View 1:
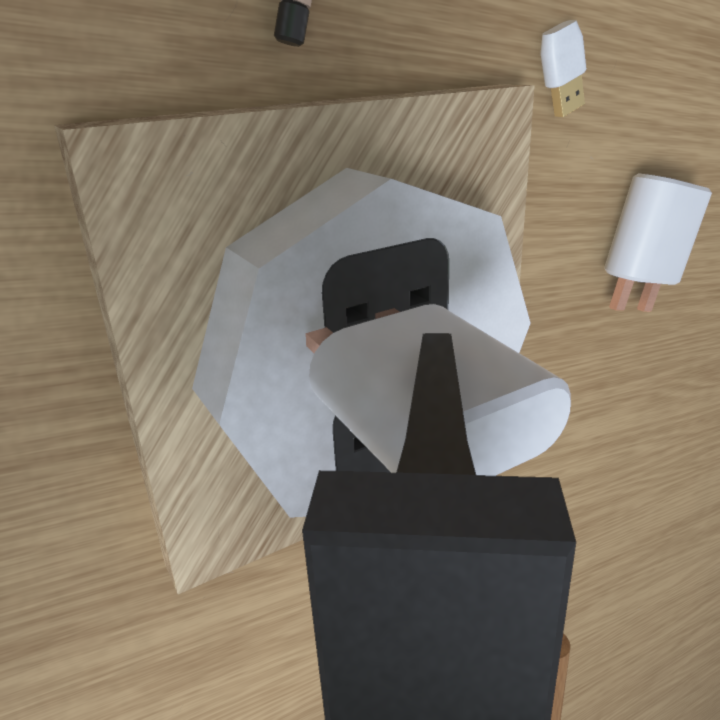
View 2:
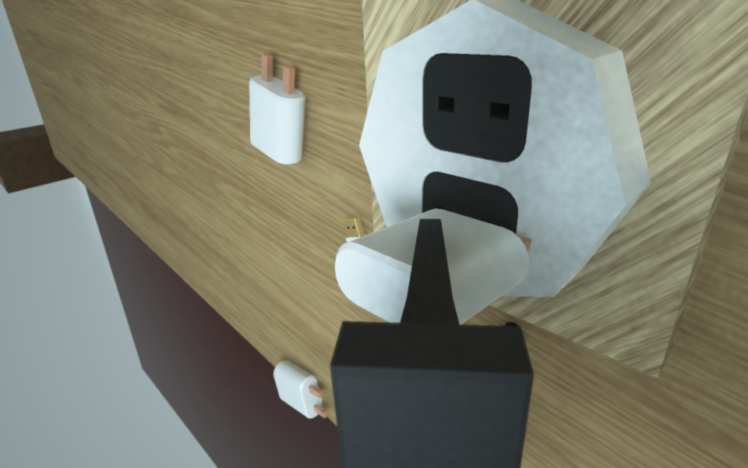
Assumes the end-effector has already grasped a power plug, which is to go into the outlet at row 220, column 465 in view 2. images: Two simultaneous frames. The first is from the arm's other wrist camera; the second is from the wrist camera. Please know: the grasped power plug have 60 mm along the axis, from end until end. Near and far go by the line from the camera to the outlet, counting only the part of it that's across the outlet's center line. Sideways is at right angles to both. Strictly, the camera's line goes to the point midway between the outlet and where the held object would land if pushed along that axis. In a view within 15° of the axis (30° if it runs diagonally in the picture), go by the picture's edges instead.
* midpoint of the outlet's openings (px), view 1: (389, 304)
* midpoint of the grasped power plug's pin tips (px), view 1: (350, 325)
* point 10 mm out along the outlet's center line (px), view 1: (409, 315)
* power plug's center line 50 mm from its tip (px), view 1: (467, 417)
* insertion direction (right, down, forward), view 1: [-0.51, -0.37, 0.78]
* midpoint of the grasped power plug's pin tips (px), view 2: (495, 232)
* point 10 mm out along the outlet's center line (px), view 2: (450, 229)
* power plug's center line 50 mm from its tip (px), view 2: (407, 278)
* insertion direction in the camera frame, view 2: [0.69, -0.36, 0.63]
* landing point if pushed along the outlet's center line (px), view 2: (501, 228)
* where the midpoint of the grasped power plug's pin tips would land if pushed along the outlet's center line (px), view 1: (343, 321)
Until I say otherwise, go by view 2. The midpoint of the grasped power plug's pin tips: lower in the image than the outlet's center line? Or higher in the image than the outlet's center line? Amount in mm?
lower, 9.9 mm
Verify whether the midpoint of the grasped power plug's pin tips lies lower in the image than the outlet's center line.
yes
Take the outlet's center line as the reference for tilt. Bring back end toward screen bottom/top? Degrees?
Toward screen bottom, 4°
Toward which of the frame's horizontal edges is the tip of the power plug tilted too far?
Toward the bottom edge
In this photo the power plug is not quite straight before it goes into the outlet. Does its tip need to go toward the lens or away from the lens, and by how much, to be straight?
Toward the lens, 3°
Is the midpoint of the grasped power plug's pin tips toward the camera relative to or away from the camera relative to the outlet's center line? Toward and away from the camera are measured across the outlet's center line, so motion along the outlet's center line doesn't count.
toward
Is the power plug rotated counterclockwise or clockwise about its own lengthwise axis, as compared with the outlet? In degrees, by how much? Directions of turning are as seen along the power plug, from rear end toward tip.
0°
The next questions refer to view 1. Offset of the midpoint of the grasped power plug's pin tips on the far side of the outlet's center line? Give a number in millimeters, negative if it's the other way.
-11.5
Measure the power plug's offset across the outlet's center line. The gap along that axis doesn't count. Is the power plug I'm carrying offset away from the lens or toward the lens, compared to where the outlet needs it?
It's offset toward the lens.
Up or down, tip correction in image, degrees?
Down 4°
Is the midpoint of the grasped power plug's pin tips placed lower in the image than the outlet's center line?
yes
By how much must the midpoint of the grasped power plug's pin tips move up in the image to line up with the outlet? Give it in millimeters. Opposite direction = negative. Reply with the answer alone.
10.8
